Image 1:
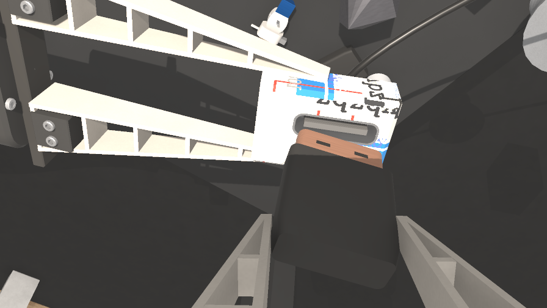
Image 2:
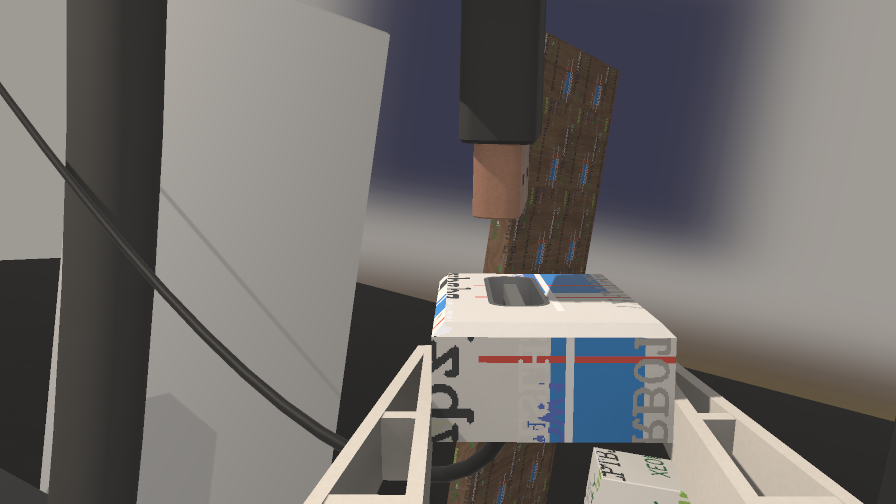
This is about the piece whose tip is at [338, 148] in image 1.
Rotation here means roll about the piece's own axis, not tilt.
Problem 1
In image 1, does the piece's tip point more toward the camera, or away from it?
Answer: away

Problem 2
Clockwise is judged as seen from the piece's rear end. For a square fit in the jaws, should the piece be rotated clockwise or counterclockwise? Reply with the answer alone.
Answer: counterclockwise

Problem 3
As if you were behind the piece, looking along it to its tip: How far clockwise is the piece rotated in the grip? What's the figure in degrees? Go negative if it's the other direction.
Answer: +15.3
